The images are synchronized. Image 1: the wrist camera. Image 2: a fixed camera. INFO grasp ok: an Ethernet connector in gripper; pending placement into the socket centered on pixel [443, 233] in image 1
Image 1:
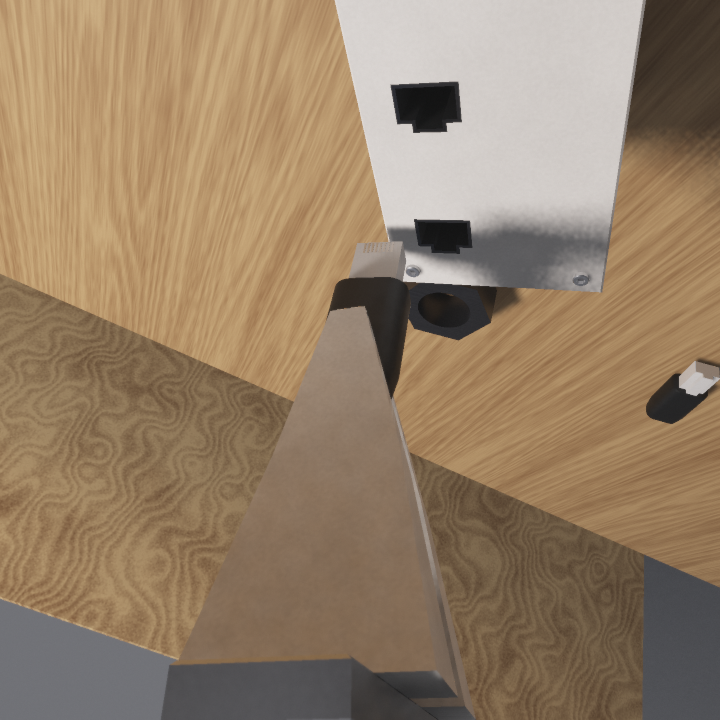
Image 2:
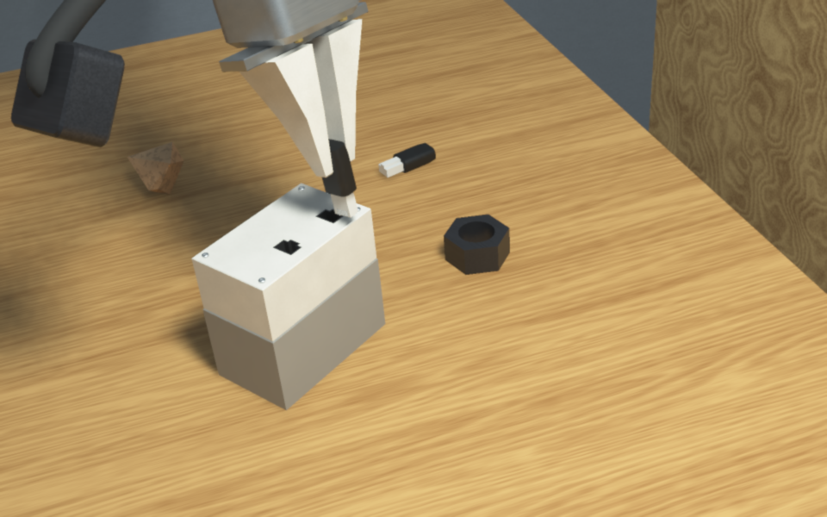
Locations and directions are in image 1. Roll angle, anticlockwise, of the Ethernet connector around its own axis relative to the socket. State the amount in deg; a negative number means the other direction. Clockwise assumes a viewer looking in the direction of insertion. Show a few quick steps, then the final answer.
Across its tip, its midline runs from (359, 252) to (404, 250)
Matched to the socket, that would run from (359, 252) to (404, 250)
So it's rolled about 0°
Final answer: 0
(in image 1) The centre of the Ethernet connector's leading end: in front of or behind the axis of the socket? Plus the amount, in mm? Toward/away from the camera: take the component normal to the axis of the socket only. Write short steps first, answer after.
Image 1: tip at (382, 251), socket at (443, 233)
Image 2: tip at (346, 212), socket at (329, 216)
Let g be the gap along the axis, d the offset away from image 1's camera, and s the offset to the right in image 1
s ≈ -13.5 mm
In image 1 it looks 8.0 mm out along the axis: 0.69 g + 0.72 d + 0.04 s = 8.0
In image 2 it looks 9.9 mm across the axis (right is positive): 0.91 d - 0.41 s = 9.9
Solving: g = 7.4 mm, d = 4.8 mm
Final answer: behind, 4.8 mm
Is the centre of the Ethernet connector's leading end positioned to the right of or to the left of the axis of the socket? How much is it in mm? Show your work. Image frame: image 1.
Tip at (382, 251), socket at (443, 233)
Gap along the axis ≈ 7.4 mm
Pushed straight in, it lands at (388, 231)
Its miss has a component of 52.6 px to the left
Scale that way ≈ 3.9 px/mm
Offset = 52.6 / 3.9 = 13.5 mm
Final answer: left, 13.5 mm
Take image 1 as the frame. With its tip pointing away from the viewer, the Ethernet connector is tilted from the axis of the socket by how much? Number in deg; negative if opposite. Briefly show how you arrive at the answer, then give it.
If it were straight, the Ethernet connector would be seen about 47° from end-on
It's seen about 43° from end-on
Its rear end leans 47 - 43 = 4° toward the viewer, so its tip points away from the viewer
Final answer: +4
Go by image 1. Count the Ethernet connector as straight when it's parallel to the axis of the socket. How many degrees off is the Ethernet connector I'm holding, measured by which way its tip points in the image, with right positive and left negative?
-5°
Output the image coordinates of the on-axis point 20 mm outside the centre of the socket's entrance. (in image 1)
(427, 292)
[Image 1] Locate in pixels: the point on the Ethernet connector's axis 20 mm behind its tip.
(369, 309)
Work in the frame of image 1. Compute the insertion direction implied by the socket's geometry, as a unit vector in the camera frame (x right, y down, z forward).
[0.26, -0.80, 0.54]
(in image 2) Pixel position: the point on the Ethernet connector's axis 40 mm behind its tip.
(331, 150)
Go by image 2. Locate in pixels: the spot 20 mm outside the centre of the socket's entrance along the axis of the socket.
(325, 186)
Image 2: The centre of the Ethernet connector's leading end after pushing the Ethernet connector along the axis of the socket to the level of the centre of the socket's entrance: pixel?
(348, 223)
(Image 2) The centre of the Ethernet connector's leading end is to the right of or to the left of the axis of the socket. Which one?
right
